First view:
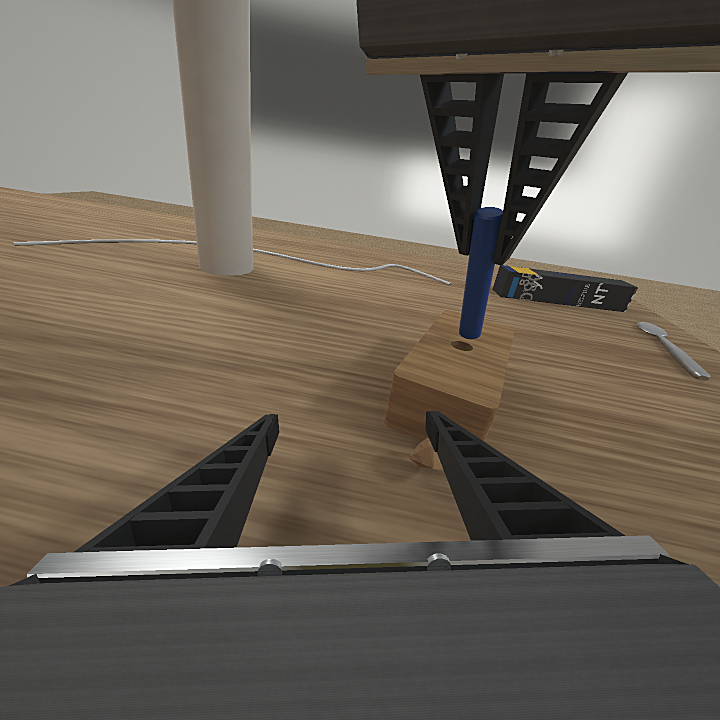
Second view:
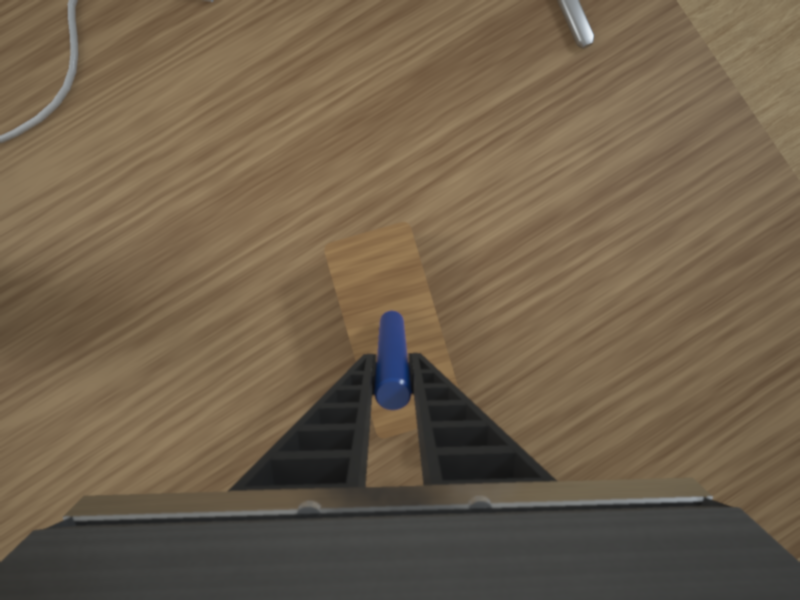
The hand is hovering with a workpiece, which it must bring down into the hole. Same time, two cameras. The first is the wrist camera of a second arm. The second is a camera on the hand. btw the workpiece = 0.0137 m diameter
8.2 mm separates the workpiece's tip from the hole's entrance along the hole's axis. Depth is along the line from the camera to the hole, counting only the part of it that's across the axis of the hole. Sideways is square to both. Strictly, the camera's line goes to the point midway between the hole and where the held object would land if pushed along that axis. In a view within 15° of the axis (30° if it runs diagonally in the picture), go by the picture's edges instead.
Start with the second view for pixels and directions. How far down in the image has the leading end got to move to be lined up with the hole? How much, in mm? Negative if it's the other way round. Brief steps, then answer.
Leading end at (391, 321), hole at (390, 328)
Gap along the axis ≈ 8.2 mm
Pushed straight in, it lands at (391, 321)
Its miss has a component of 7.2 px up in the image
Scale that way ≈ 1.69 px/mm
Offset = 7.2 / 1.69 = 4.3 mm
=> 4.3
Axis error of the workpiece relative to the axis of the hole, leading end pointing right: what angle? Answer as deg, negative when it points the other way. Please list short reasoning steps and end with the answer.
Leading end at (391, 321)
50 mm back along its center line: (392, 362)
If it were straight, that would be at (390, 323)
The difference has a component of 2.4 px right
At about 2.3 px/mm, that's 2.4 / 2.3 = 1.0 mm
Its back end leans asin(1.0 / 50) = 1° that way, so its leading end points left
=> -1
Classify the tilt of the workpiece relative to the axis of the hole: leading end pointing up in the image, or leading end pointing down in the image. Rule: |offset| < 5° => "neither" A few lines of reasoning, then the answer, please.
Leading end at (391, 321)
50 mm back along its center line: (392, 362)
If it were straight, that would be at (390, 323)
The difference has a component of 39.1 px down in the image
At about 2.31 px/mm, that's 39.1 / 2.31 = 16.9 mm
Its back end leans asin(16.9 / 50) = 20° that way, so its leading end points up in the image
=> up
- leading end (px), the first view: (469, 333)
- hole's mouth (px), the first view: (461, 345)
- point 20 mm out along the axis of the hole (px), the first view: (470, 316)
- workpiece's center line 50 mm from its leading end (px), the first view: (481, 261)
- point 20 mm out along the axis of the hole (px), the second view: (389, 329)
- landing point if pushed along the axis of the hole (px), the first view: (466, 344)
